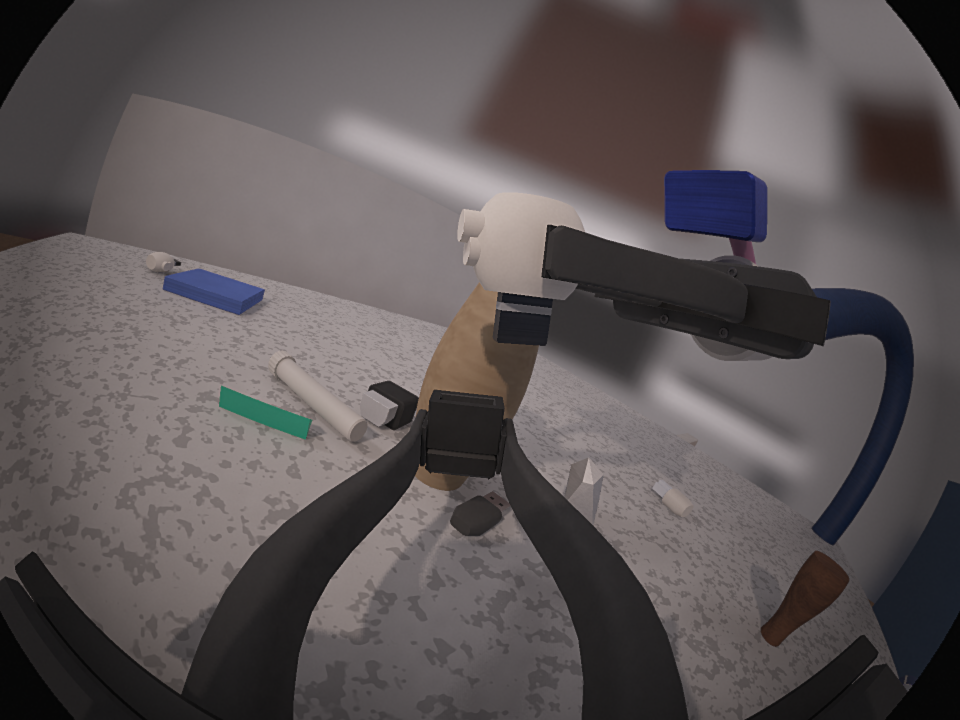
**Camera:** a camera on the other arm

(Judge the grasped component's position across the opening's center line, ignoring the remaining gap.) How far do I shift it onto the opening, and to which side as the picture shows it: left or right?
13 mm to the left
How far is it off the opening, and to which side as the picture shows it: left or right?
13 mm to the right
